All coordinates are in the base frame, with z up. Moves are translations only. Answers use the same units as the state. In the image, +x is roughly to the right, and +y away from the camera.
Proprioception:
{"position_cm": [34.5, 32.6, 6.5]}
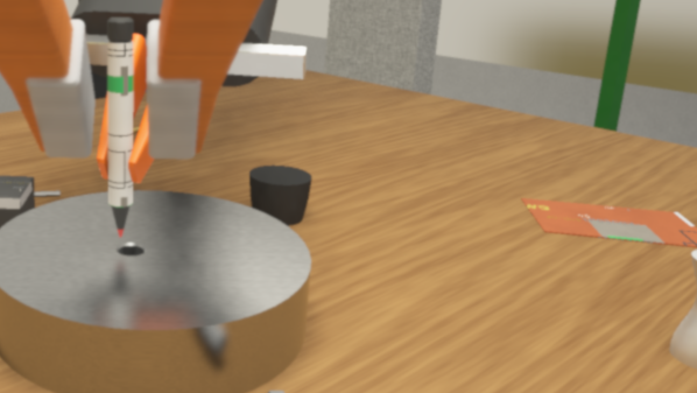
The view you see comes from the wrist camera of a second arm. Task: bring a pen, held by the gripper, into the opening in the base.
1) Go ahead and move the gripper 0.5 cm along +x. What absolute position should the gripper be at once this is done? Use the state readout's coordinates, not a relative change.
[35.0, 32.6, 6.5]
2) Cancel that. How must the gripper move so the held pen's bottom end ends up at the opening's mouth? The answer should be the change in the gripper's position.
[0.5, -0.1, -0.5]
